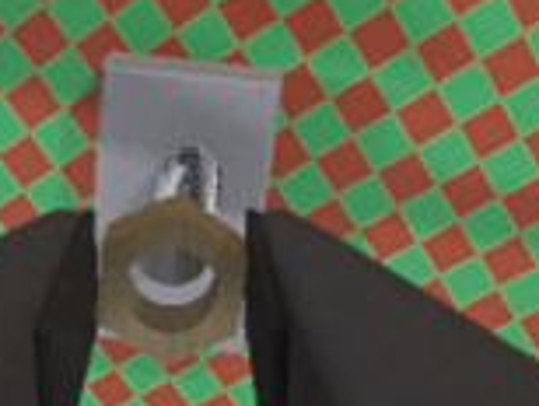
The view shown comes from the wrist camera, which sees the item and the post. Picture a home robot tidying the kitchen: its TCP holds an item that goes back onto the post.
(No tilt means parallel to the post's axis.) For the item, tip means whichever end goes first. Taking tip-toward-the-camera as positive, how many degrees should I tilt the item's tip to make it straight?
6 degrees

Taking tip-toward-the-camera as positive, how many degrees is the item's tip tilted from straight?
-6 degrees
